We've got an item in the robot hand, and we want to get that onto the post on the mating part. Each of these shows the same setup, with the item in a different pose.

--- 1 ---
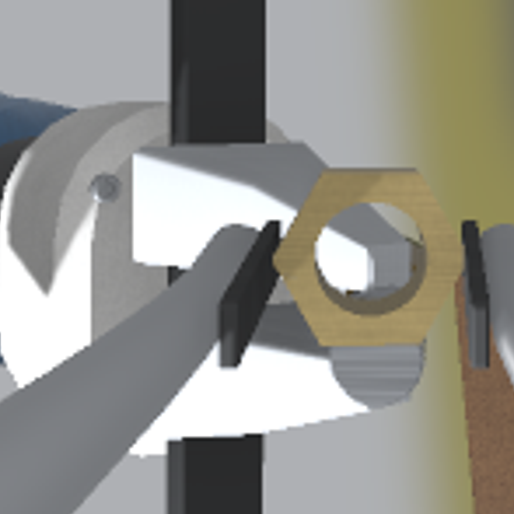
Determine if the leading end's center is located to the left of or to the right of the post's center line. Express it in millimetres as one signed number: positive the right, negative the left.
-1

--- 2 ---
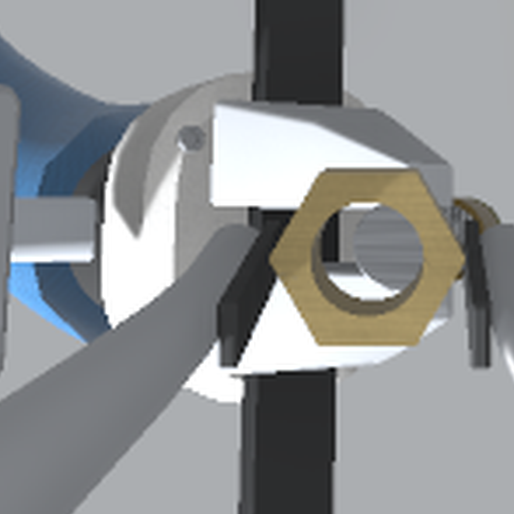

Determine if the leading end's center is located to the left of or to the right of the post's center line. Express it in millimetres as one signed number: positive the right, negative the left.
-1

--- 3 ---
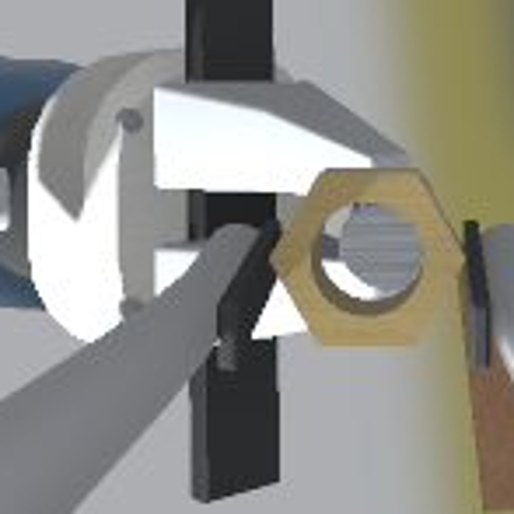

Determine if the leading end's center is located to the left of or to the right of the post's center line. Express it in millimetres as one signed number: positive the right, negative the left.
0

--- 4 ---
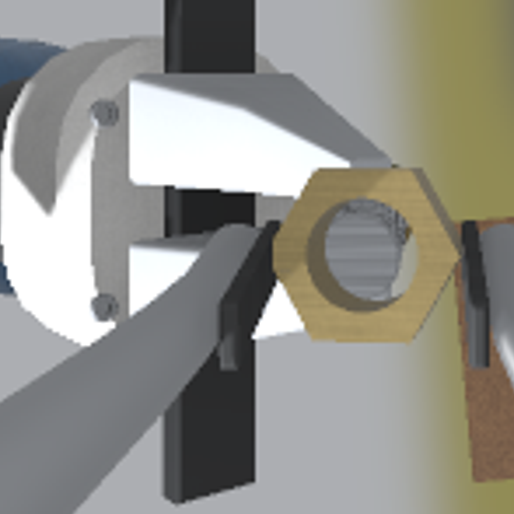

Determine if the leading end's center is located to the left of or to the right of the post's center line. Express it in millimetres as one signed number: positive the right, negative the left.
3

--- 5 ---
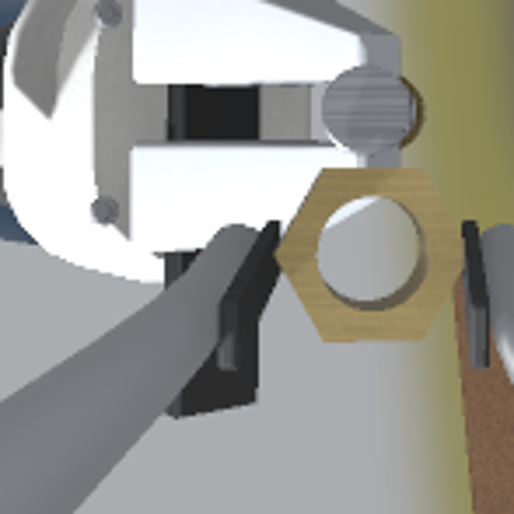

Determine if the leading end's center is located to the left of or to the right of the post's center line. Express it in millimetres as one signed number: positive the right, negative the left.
1

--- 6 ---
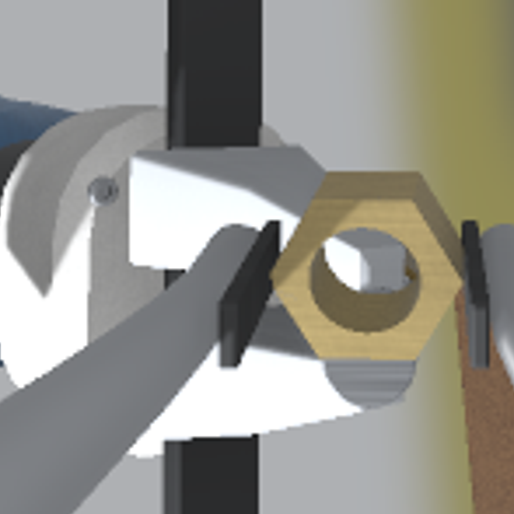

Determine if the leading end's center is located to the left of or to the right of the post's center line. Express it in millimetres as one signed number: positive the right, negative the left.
1

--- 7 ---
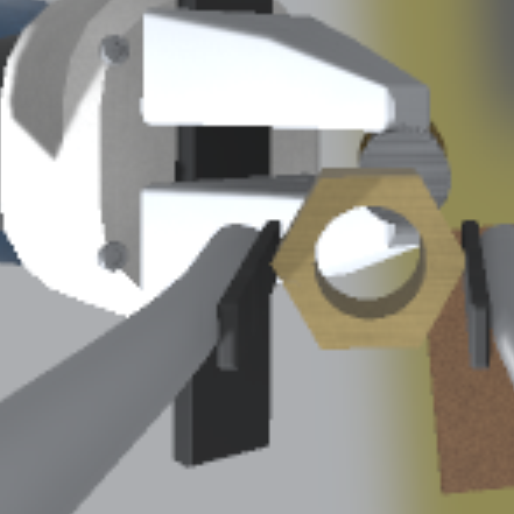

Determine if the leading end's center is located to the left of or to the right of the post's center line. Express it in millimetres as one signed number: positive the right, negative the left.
-4

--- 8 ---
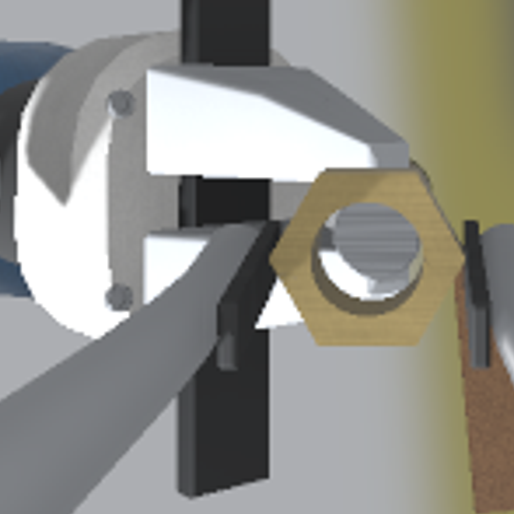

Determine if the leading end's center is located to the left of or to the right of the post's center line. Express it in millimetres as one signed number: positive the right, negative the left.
0
